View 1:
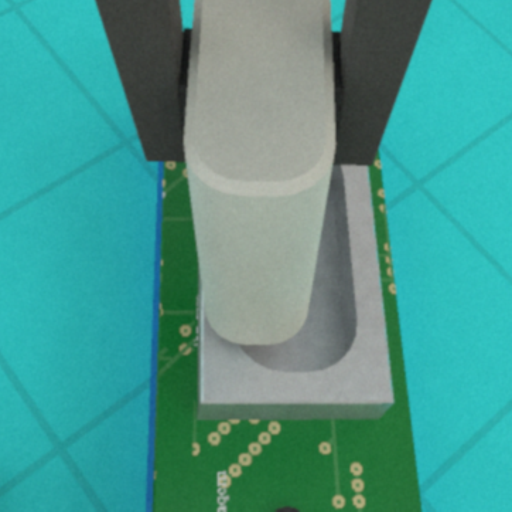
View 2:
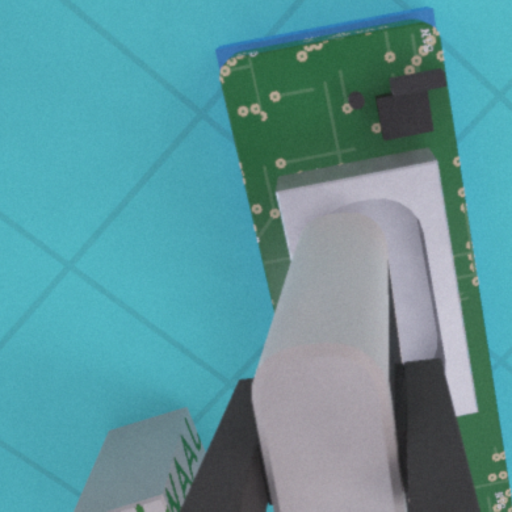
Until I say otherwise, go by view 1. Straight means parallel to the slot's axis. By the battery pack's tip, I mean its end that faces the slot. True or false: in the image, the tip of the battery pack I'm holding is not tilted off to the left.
True
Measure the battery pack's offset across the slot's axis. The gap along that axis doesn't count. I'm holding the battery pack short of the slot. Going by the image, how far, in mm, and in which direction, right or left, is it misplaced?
5.9 mm, left
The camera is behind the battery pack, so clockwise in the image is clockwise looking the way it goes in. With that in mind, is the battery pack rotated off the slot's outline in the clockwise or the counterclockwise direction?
It's rotated off in the clockwise direction.
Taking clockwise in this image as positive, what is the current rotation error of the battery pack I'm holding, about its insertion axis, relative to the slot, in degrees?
+3°
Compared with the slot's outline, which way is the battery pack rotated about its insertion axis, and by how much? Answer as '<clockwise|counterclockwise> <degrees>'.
clockwise 3
